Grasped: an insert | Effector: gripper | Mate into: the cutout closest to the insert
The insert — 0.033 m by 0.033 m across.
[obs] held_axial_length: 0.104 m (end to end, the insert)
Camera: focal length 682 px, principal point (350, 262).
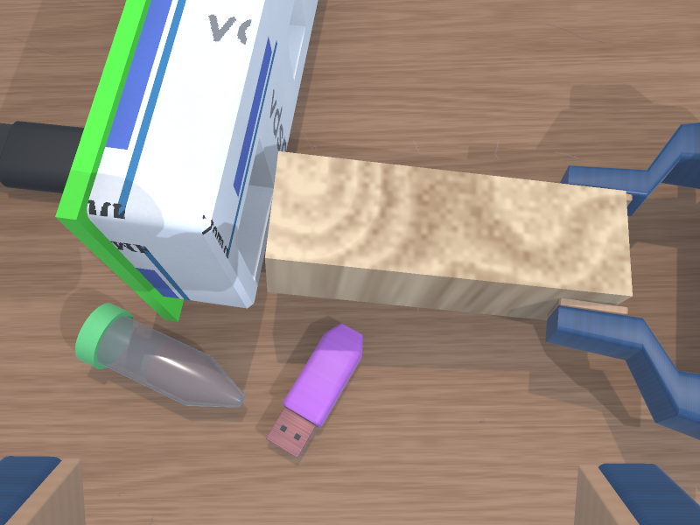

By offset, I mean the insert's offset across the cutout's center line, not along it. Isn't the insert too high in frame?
No
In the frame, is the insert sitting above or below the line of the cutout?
Below
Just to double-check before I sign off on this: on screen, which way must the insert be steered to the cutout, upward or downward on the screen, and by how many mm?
Upward, 3.1 mm
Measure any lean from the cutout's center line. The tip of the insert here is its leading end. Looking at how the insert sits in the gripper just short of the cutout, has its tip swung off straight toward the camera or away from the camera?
Its tip has swung 8° toward the camera.
